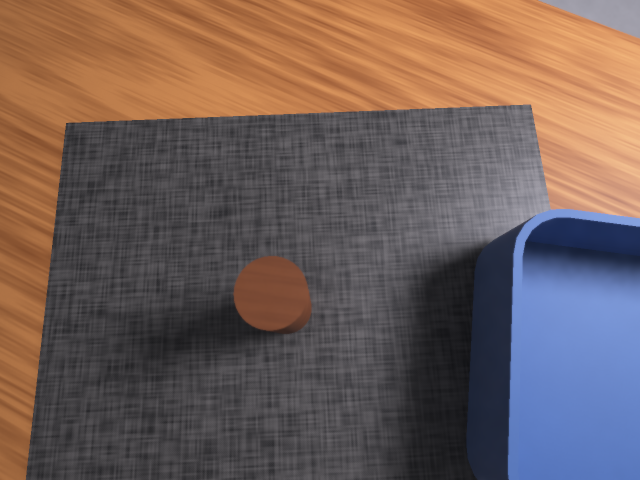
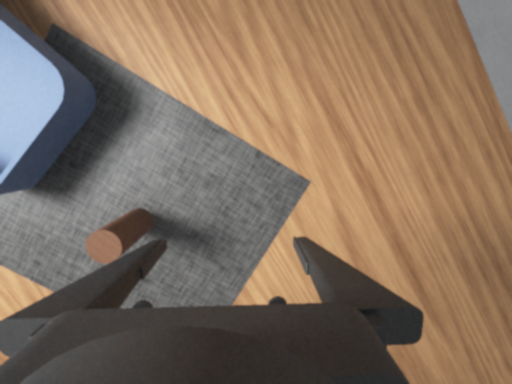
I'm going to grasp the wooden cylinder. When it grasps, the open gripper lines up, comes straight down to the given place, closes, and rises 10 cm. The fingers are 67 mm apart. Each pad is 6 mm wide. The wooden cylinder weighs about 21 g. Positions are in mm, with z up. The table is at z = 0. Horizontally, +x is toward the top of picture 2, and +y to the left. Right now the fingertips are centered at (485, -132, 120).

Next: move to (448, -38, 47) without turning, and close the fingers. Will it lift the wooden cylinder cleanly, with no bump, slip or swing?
No.

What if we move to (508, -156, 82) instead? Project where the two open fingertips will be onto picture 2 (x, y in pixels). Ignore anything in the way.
(219, 189) and (321, 187)

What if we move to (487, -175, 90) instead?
(247, 224) and (351, 222)
